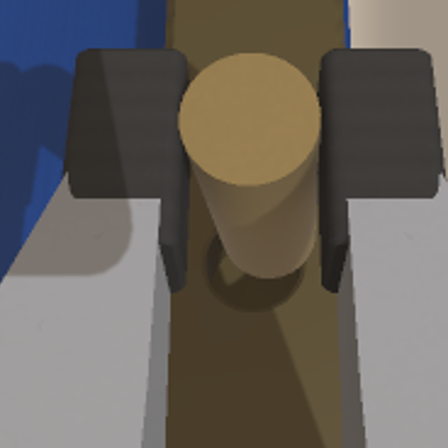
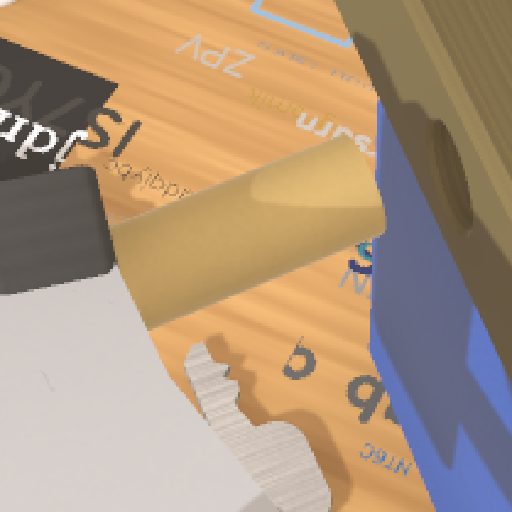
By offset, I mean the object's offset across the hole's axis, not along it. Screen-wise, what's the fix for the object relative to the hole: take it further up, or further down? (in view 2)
Take it further down on the screen.
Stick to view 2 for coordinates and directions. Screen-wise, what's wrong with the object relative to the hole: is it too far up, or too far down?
It's too far up on the screen.
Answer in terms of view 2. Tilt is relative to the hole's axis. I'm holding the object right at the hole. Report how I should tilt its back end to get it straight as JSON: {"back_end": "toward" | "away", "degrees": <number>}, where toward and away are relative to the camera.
{"back_end": "away", "degrees": 2}
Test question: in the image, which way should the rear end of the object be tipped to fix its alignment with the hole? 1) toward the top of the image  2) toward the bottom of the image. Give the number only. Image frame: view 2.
1
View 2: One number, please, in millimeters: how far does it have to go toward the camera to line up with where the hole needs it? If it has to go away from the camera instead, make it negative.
-1.5 mm
